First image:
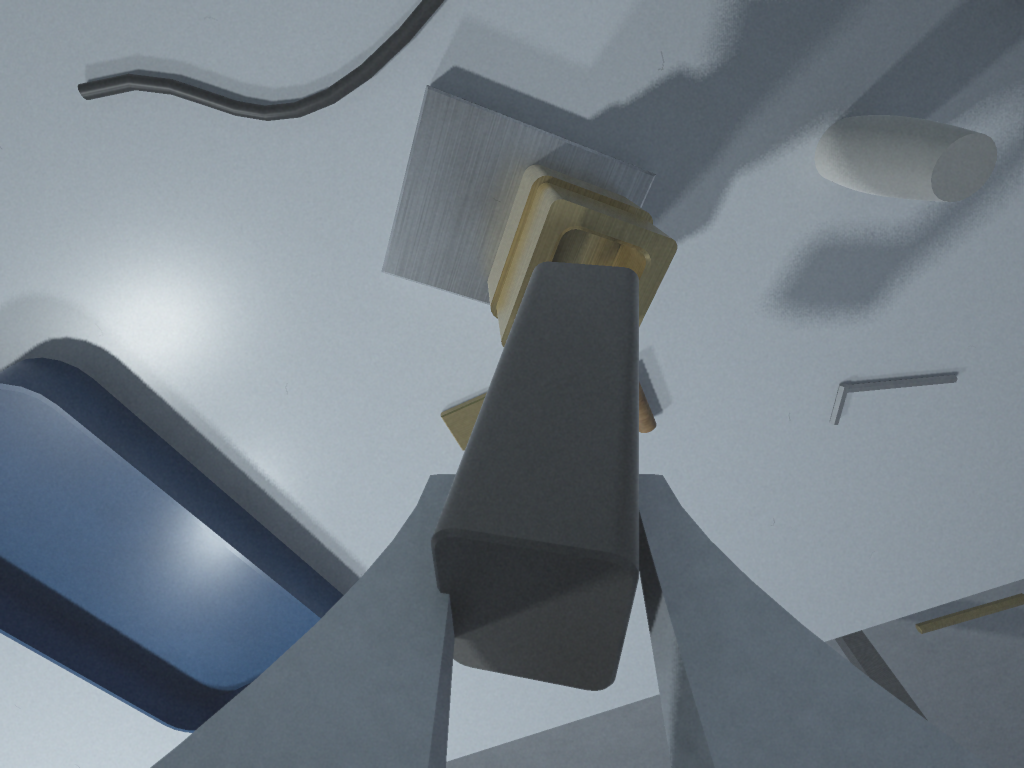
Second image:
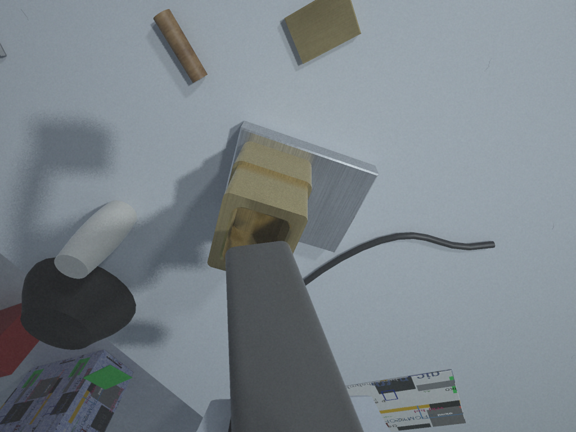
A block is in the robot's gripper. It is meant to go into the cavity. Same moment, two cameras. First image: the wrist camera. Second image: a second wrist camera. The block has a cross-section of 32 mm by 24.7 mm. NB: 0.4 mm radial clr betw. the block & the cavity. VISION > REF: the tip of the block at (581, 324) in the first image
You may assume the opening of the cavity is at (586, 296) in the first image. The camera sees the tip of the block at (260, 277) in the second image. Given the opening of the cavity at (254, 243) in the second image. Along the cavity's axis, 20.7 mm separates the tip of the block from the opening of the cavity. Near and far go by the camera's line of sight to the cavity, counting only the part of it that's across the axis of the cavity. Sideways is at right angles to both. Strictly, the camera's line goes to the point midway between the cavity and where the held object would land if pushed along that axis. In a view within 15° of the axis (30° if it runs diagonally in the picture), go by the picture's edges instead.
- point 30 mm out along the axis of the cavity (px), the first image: (611, 340)
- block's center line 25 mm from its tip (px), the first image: (570, 383)
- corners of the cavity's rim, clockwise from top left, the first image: (566, 225), (652, 255), (603, 358), (524, 335)
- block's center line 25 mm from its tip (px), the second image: (269, 323)
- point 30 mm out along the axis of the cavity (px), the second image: (242, 293)
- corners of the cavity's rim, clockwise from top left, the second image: (235, 206), (292, 224), (270, 274), (220, 260)
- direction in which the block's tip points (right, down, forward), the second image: [-0.20, -0.43, 0.88]
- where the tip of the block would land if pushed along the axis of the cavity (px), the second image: (266, 244)
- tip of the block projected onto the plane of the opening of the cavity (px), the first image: (567, 295)
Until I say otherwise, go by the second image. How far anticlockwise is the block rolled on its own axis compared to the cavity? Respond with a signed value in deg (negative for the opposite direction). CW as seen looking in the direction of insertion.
19
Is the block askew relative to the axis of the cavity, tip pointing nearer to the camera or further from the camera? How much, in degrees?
11° further
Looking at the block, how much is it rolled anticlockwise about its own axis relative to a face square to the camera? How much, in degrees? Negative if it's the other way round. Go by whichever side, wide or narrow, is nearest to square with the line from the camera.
-5
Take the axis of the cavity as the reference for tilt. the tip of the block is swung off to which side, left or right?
left
